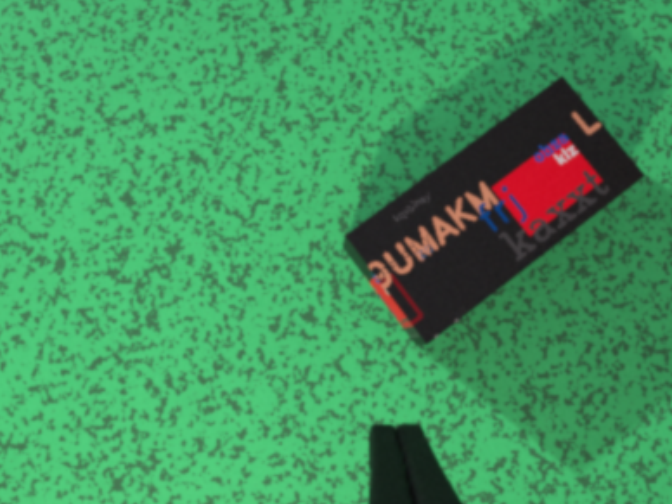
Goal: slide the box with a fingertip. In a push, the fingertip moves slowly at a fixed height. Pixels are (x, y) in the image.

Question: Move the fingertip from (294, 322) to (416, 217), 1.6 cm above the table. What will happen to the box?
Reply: It slides, and turns clockwise by about 10° (seen from above).
